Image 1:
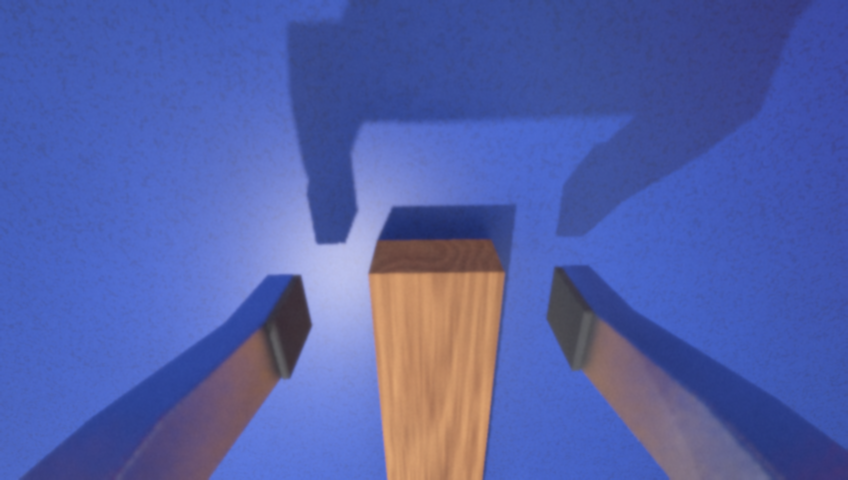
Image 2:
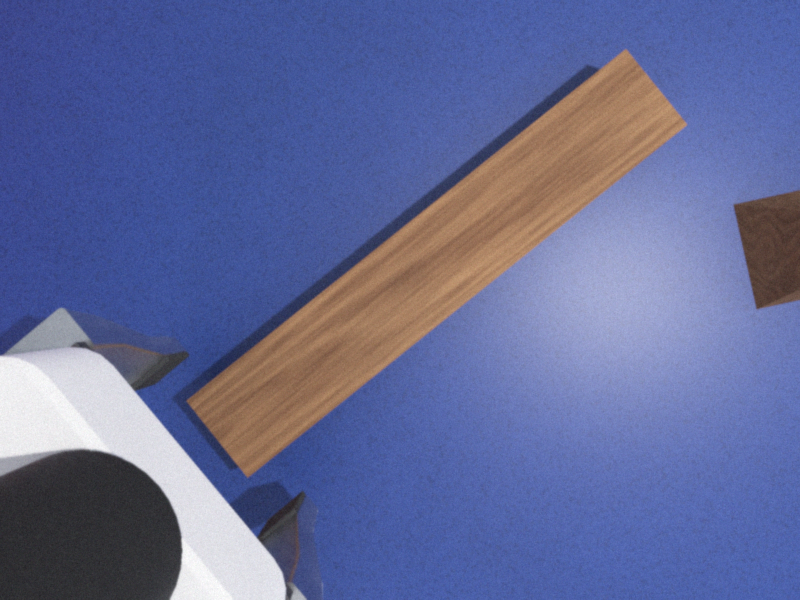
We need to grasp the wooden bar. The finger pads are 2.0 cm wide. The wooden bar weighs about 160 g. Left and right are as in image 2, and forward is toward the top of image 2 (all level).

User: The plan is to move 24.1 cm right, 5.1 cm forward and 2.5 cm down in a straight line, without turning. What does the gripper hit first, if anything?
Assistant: The wooden bar
